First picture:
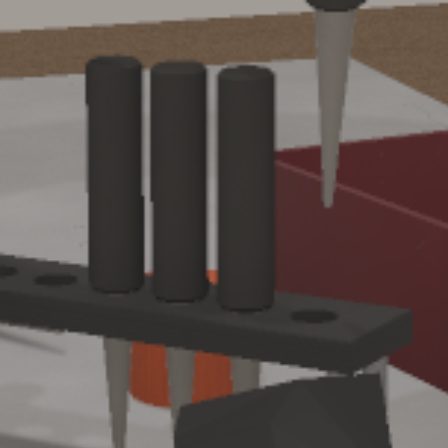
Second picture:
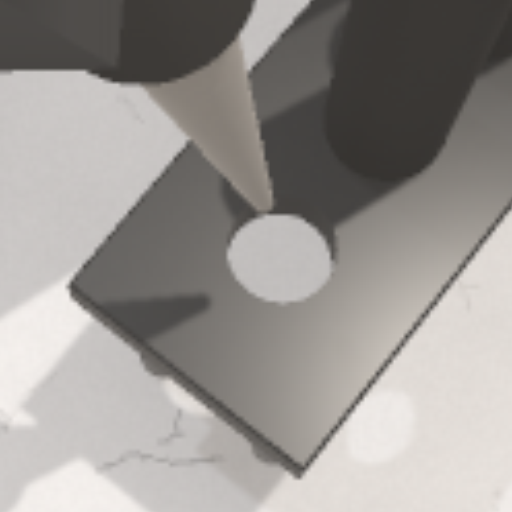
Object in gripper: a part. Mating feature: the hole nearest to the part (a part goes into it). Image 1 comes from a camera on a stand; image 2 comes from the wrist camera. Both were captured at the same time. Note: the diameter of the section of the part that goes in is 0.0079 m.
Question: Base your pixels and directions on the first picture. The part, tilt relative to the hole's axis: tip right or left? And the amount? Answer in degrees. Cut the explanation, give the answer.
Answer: Left, 1 deg
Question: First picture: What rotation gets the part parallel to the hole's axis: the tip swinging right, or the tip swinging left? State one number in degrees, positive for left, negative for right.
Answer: -1
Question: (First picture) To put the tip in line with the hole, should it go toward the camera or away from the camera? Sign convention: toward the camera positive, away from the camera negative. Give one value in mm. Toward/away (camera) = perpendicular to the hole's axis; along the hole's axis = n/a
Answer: -2.1
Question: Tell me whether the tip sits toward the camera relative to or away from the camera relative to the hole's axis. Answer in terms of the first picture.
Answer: Toward
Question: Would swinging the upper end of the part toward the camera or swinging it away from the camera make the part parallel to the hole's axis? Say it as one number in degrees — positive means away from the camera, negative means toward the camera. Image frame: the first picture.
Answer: 10
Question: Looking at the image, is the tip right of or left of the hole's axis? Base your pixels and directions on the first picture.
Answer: Right
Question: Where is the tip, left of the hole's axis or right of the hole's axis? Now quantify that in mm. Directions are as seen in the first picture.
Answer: Right, 2.6 mm
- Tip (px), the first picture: [327, 205]
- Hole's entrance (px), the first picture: [313, 316]
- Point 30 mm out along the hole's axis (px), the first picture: [314, 168]
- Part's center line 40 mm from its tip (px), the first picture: [335, 10]
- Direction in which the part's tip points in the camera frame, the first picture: [0.05, 0.90, 0.43]
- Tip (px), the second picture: [263, 203]
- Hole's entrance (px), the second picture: [282, 248]
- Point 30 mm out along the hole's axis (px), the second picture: [303, 150]
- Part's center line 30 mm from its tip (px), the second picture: [191, 64]
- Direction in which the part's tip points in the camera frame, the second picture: [0.03, 0.24, 0.97]
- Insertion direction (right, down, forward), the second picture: [-0.15, 0.23, 0.96]
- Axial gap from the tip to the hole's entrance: 23.0 mm
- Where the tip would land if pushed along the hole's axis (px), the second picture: [253, 270]
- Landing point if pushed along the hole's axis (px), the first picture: [326, 319]
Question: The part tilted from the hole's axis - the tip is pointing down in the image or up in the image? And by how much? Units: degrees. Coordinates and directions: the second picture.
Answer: 0 deg
